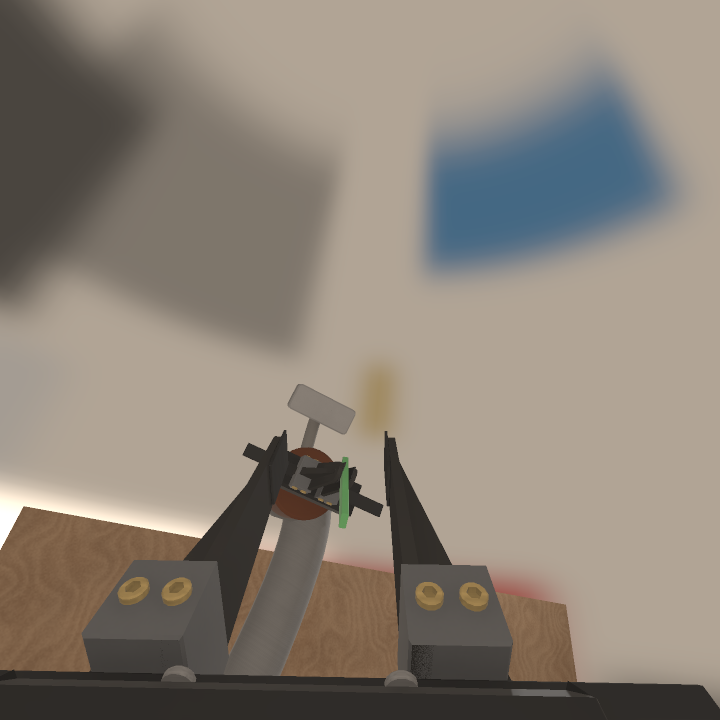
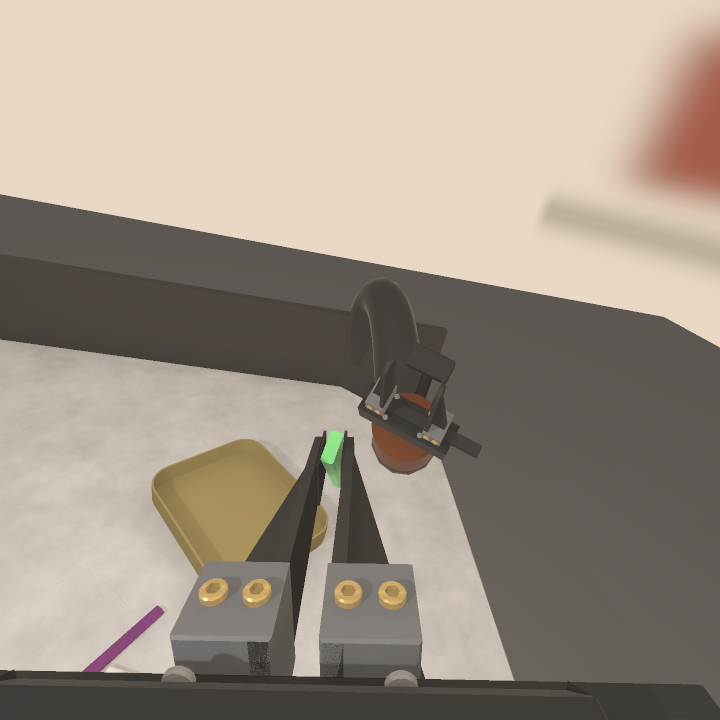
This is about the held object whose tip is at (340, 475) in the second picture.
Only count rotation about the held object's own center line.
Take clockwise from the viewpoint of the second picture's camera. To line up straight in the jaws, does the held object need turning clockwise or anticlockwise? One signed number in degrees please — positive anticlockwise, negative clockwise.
+18

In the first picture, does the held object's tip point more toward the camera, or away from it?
Toward

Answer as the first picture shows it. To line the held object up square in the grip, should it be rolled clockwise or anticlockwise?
Clockwise

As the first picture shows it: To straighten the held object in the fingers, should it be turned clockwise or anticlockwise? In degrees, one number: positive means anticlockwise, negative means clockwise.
-18
